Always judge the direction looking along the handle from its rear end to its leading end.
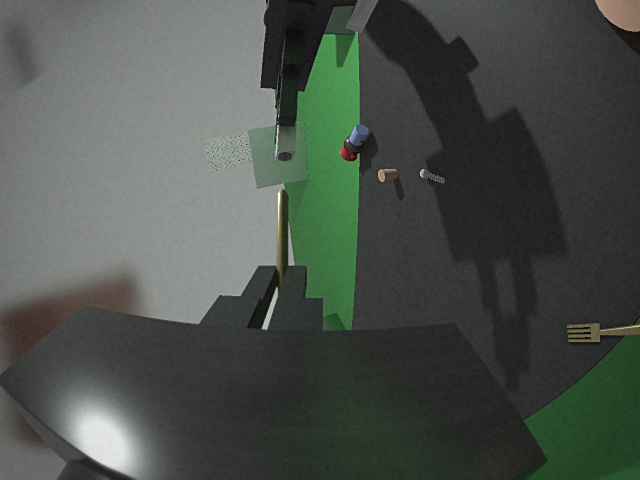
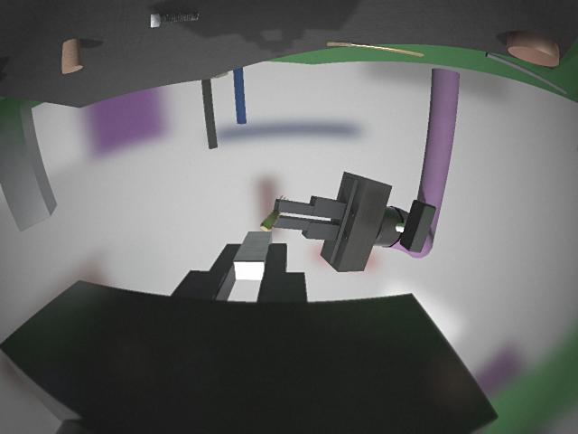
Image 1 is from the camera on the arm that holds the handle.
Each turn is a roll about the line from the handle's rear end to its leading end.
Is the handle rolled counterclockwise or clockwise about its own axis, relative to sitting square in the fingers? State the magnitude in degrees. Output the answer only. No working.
Counterclockwise, 18.7 degrees
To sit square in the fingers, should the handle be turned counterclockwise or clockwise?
Clockwise
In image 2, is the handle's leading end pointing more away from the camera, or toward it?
Toward
